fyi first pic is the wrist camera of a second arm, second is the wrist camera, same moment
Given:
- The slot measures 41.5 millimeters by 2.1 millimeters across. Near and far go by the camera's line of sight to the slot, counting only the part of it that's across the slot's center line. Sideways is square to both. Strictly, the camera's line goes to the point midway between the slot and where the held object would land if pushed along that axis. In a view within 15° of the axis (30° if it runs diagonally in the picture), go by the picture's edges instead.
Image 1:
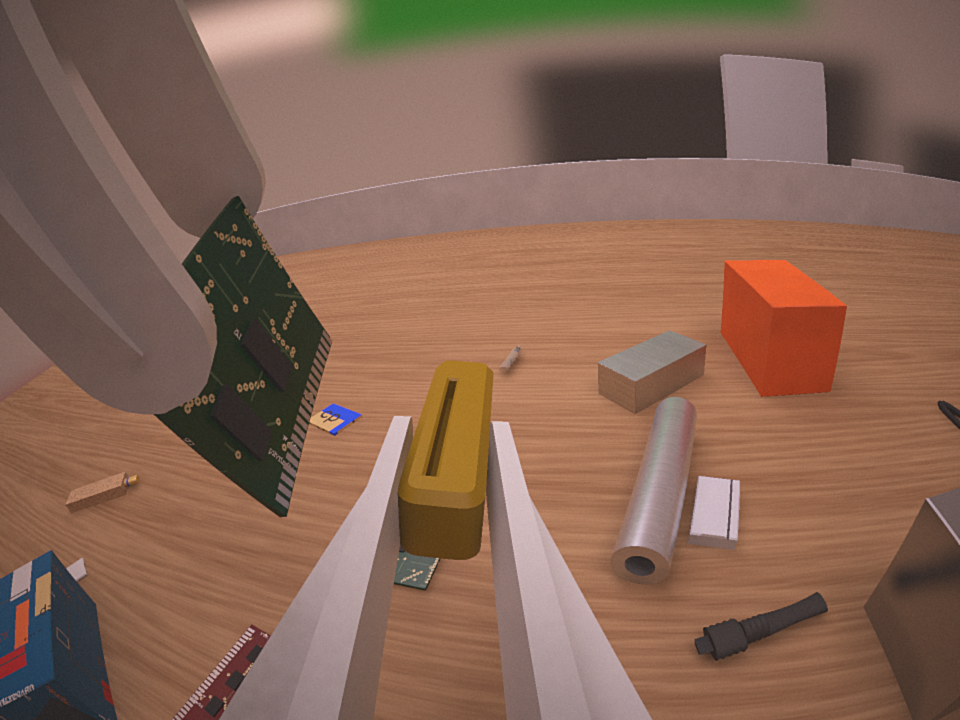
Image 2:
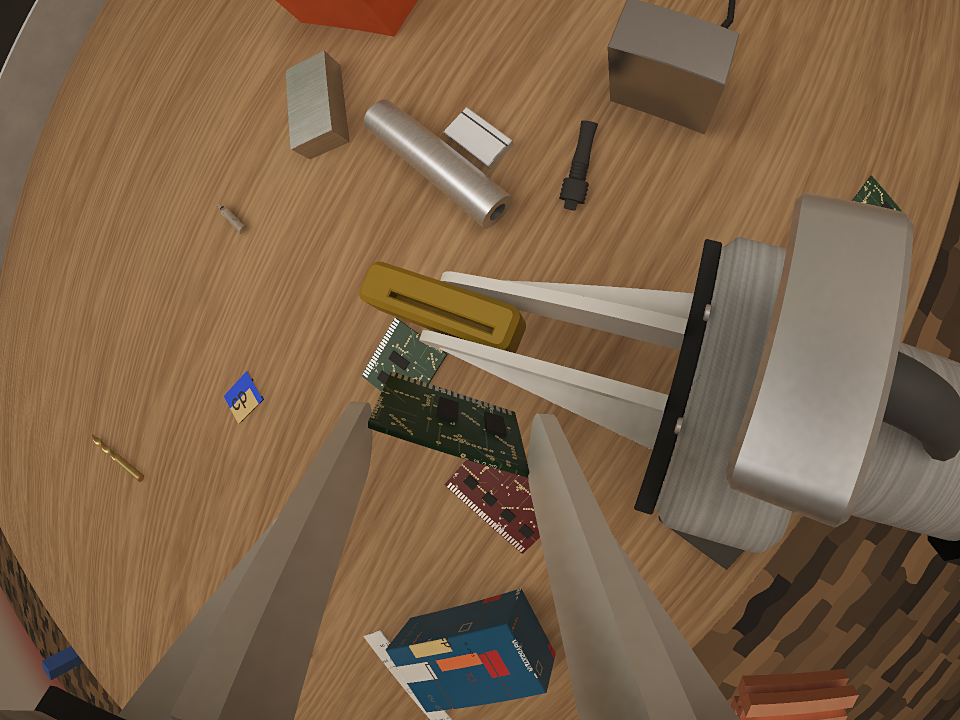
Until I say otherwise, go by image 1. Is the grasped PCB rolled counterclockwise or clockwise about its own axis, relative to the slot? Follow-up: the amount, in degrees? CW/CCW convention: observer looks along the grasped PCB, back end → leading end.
0.0 deg

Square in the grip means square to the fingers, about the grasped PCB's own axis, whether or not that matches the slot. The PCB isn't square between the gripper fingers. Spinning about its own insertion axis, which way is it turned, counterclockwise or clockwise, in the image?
clockwise

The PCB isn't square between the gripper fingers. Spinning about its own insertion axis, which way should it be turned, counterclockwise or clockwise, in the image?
counterclockwise

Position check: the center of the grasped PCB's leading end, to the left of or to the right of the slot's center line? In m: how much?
left, 0.0282 m

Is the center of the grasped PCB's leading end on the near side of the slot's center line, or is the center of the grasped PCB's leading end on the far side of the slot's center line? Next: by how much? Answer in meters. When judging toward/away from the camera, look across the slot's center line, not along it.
near side, 0.0125 m

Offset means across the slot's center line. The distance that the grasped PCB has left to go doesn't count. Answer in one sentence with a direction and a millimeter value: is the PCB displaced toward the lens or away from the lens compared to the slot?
It is displaced 12.5 mm toward the lens.

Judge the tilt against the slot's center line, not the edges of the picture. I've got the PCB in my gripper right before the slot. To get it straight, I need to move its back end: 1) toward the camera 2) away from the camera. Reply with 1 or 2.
2

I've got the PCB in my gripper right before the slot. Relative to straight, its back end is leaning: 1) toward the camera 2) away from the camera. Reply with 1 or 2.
1
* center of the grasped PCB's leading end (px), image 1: (307, 419)
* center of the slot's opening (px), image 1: (443, 418)
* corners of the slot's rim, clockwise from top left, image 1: (449, 378), (457, 379), (436, 474), (425, 473)
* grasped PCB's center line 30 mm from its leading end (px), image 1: (211, 305)
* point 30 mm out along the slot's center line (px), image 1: (448, 288)
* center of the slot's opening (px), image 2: (438, 310)
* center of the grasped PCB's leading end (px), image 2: (453, 393)
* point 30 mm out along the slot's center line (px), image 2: (404, 284)
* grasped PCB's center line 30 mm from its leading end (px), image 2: (450, 436)
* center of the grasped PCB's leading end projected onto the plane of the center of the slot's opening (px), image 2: (460, 396)
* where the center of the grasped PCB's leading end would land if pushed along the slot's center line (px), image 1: (312, 455)

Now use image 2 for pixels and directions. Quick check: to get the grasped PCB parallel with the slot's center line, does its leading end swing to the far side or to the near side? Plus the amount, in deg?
near side, 27.1 deg

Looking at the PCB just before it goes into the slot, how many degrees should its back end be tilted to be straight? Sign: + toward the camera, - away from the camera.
-27.1°
